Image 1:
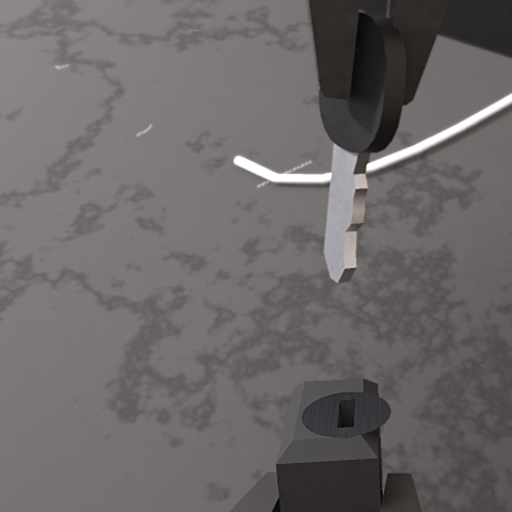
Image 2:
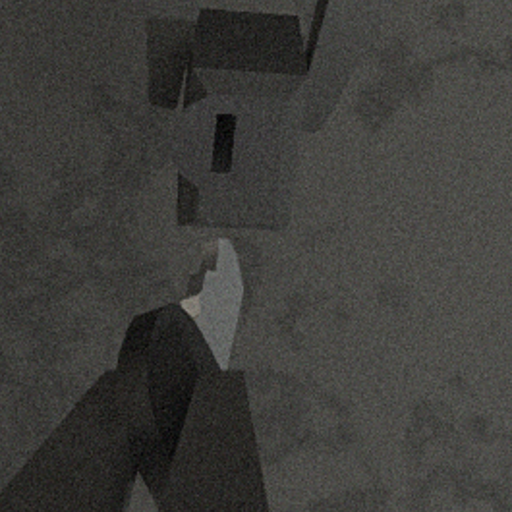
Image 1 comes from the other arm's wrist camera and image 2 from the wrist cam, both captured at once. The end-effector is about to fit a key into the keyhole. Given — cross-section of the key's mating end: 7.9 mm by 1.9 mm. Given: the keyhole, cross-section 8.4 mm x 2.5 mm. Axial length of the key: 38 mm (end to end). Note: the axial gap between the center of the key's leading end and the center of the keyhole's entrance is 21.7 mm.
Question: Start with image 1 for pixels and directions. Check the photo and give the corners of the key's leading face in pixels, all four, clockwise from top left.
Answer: [330, 277], [341, 276], [349, 281], [337, 283]
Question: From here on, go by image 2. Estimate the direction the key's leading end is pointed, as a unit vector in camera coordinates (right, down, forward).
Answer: [0.02, -0.30, 0.95]
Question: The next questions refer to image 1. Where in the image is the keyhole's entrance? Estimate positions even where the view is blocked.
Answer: [346, 413]
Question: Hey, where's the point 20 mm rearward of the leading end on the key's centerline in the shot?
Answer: [352, 148]
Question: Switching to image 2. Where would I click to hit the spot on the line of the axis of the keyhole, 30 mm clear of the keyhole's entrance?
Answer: [228, 283]
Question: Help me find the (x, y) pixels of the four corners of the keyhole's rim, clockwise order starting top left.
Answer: [216, 113], [236, 114], [230, 172], [210, 171]
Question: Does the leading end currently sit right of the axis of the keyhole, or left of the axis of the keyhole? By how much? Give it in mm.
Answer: 0.3 mm left
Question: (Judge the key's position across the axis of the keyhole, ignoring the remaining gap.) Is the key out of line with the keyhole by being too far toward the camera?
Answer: No
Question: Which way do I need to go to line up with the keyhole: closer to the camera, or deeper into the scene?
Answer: Closer to the camera.
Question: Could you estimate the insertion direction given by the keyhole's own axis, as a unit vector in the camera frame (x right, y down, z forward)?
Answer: [-0.13, -0.36, 0.92]
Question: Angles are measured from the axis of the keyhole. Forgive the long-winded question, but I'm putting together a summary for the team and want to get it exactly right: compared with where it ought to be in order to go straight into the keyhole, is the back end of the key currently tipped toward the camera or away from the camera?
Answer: Toward
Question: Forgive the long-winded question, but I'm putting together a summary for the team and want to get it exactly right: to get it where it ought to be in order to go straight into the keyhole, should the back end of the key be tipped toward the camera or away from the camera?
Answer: Away
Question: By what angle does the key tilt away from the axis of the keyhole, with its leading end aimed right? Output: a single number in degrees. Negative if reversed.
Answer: 8
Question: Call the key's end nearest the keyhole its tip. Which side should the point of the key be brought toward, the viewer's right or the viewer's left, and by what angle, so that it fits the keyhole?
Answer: The viewer's left, 8°
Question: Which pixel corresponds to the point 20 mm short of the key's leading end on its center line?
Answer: [197, 356]
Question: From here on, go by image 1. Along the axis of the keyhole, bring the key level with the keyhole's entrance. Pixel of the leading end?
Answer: [347, 409]
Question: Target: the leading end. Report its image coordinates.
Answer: [339, 279]
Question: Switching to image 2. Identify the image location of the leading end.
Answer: [224, 249]
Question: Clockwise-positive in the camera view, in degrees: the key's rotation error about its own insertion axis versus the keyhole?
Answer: -30°
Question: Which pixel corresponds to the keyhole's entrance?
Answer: [223, 143]
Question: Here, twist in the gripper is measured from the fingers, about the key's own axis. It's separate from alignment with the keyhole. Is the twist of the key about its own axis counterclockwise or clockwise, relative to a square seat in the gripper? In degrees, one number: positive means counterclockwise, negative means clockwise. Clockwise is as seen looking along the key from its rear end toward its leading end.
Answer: 22
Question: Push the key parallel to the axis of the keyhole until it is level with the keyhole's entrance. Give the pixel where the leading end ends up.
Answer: [221, 152]
